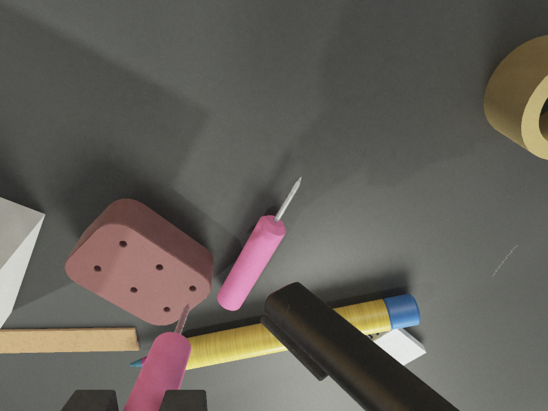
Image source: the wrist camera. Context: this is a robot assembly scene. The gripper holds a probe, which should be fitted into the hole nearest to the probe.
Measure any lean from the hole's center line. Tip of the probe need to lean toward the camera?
Yes
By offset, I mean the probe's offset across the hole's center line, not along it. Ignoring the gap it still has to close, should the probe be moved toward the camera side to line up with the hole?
No
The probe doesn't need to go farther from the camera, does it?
Yes, it does.
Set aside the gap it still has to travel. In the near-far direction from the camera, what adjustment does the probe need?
Move it farther from the camera.
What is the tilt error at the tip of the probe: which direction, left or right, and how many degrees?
Right, 6°
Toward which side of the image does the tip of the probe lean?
Right
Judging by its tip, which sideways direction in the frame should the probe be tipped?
Left
